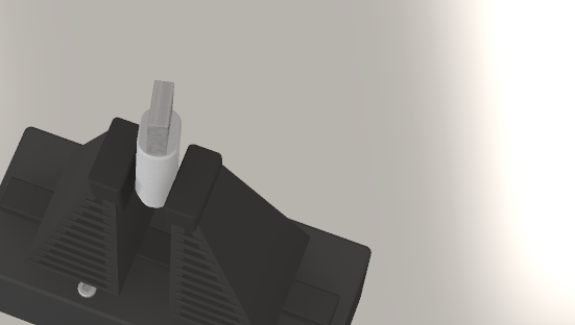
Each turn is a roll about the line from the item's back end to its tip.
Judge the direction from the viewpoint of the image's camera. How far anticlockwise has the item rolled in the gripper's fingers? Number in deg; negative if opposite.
14
